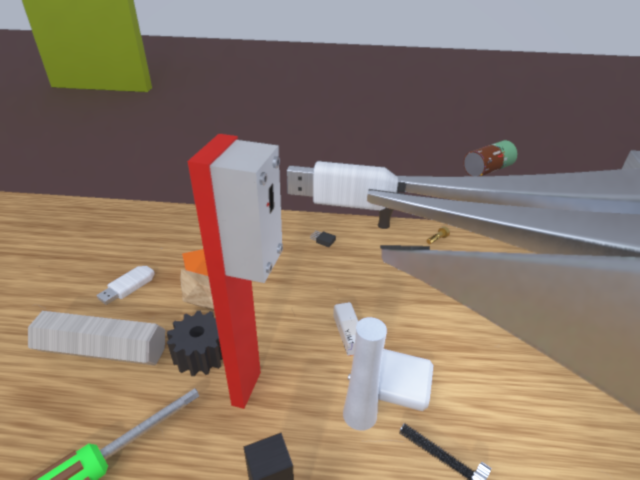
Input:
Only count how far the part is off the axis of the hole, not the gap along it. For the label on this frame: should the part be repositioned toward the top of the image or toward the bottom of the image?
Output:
Bottom

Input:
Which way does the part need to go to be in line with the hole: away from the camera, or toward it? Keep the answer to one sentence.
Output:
It needs to go away from the camera.

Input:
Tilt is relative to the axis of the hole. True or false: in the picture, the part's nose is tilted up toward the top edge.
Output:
False

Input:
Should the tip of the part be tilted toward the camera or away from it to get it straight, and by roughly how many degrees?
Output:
Away from the camera, 5°
